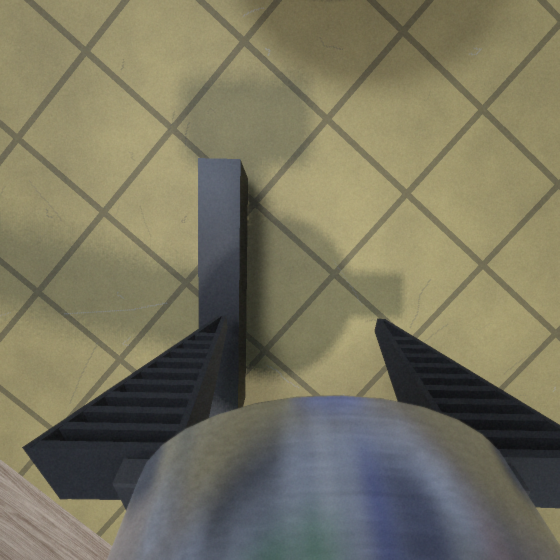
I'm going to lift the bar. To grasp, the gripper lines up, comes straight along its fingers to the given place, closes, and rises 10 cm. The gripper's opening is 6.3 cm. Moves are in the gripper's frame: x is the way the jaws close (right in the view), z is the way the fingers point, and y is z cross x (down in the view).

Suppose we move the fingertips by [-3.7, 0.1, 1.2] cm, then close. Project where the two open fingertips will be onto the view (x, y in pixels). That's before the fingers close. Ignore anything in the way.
[151, 305] and [288, 308]

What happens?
It's held firmly, and lifts cleanly.

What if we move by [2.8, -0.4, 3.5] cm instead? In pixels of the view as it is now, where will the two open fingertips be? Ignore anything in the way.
[292, 275] and [412, 278]

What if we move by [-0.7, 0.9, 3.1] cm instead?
[224, 299] and [342, 301]

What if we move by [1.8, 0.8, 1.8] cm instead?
[270, 313] and [399, 315]
